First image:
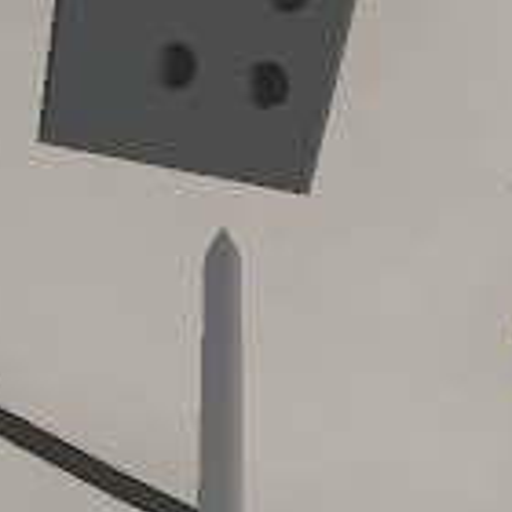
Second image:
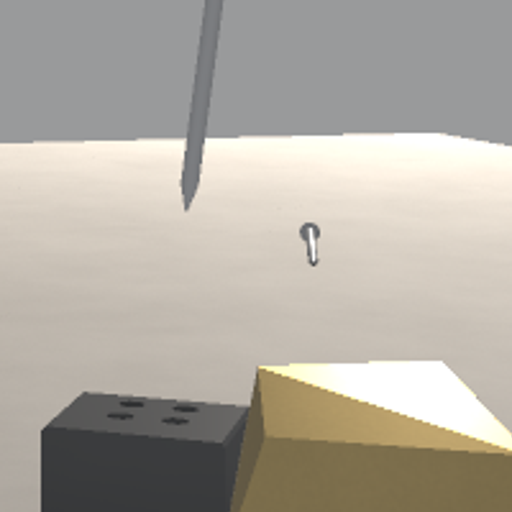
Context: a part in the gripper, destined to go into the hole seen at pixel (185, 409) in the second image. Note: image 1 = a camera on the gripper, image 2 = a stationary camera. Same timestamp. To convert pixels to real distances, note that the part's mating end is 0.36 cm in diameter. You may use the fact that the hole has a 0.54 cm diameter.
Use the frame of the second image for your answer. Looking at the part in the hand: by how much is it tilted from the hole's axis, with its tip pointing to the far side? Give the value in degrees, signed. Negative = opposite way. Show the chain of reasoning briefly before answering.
If it were straight, the part would be seen about 82° from end-on
It's seen about 82° from end-on
Its back end leans 82 - 82 = 0°
So: 0

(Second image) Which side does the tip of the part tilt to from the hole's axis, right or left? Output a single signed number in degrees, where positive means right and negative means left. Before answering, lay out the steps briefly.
Tip at [186, 211]
30 mm back along its center line: [205, 62]
If it were straight, that would be at [184, 60]
The difference has a component of 21.3 px right
At about 5.09 px/mm, that's 21.3 / 5.09 = 4.2 mm
Its back end leans asin(4.2 / 30) = 8° that way, so its tip points left
So: -8

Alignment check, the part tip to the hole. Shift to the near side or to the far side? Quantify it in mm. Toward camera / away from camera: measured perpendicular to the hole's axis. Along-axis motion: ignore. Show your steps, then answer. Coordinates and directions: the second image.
The second image: tip at [186, 211], hole at [185, 409]
The first image: tip at [223, 229], hole at [266, 85]
Let g be the gap along the axis, d the offset away from the second image's camera, and s the offset to the right in the second image
s ≈ 0.4 mm
In the second image it looks 38.3 mm out along the axis: 0.98 g + 0.22 d = 38.3
In the first image it looks -5.2 mm across the axis (right is positive): 0.99 d - 0.1 s = -5.2
Solving: g = 40.3 mm, d = -5.2 mm
So: far side, 5.2 mm
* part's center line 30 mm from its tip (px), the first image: [221, 422]
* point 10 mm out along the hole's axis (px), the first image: [268, 115]
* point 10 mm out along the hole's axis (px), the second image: [185, 359]
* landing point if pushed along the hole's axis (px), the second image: [188, 415]
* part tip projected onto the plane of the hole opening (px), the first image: [222, 88]
